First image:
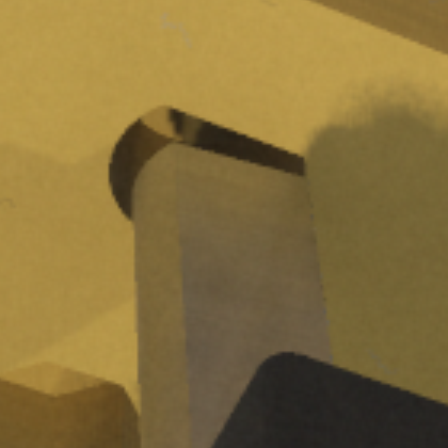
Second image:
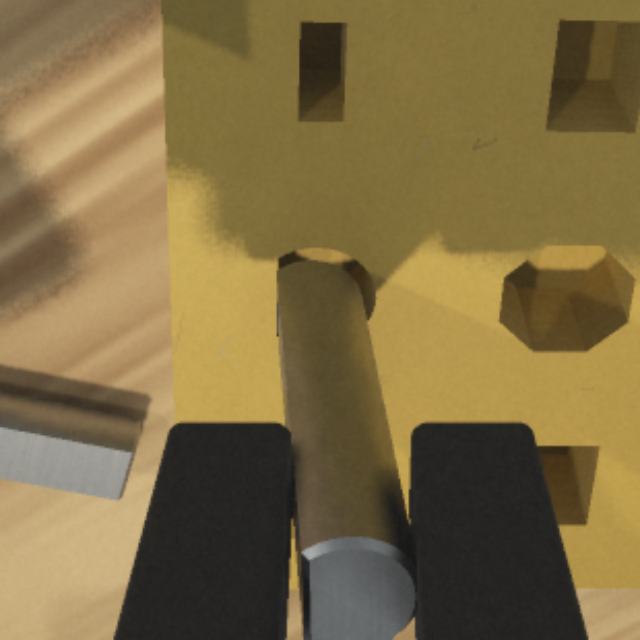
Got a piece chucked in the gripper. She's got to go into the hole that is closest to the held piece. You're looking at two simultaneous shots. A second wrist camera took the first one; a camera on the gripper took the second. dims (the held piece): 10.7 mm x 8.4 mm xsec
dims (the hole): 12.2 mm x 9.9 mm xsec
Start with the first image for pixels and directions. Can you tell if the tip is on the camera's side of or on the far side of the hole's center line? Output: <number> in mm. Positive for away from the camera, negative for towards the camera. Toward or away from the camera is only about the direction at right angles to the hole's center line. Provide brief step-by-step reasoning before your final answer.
The first image: tip at (220, 187), hole at (207, 174)
The second image: tip at (308, 305), hole at (315, 298)
Let g be the gap along the axis, d the offset away from the first image's camera, and s the offset to the right in the first image
s ≈ 0.8 mm
In the first image it looks 0.8 mm out along the axis: 0.64 g + 0.77 d = 0.8
In the second image it looks 0.6 mm out along the axis: 0.62 g - 0.32 d - 0.72 s = 0.6
Solving: g = 1.7 mm, d = -0.4 mm
Answer: -0.4

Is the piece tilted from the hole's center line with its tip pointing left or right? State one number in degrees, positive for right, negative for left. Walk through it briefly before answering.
Tip at (220, 187)
10 mm back along its center line: (231, 316)
If it were straight, that would be at (221, 304)
The difference has a component of 9.1 px right
At about 17.72 px/mm, that's 9.1 / 17.72 = 0.5 mm
Its tail end leans asin(0.5 / 10) = 3° that way, so its tip points left
Answer: -3

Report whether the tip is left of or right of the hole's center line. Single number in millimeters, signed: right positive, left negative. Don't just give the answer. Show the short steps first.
Tip at (220, 187), hole at (207, 174)
Gap along the axis ≈ 1.7 mm
Pushed straight in, it lands at (220, 169)
Its miss has a component of 12.6 px right
Scale that way ≈ 16.19 px/mm
Offset = 12.6 / 16.19 = 0.8 mm
Answer: +0.8

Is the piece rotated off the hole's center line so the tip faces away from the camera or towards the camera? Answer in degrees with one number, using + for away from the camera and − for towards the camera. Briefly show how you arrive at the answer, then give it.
Tip at (220, 187)
10 mm back along its center line: (231, 316)
If it were straight, that would be at (221, 304)
The difference has a component of 13.2 px away from the camera
At about 13.12 px/mm, that's 13.2 / 13.12 = 1.0 mm
Its tail end leans asin(1.0 / 10) = 6° that way, so its tip points towards the camera
Answer: -6
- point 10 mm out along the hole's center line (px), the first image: (207, 288)
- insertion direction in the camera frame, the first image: [-0.03, -0.51, 0.86]
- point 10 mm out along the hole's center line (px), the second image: (316, 367)
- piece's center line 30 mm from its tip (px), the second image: (337, 531)
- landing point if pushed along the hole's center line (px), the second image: (308, 294)
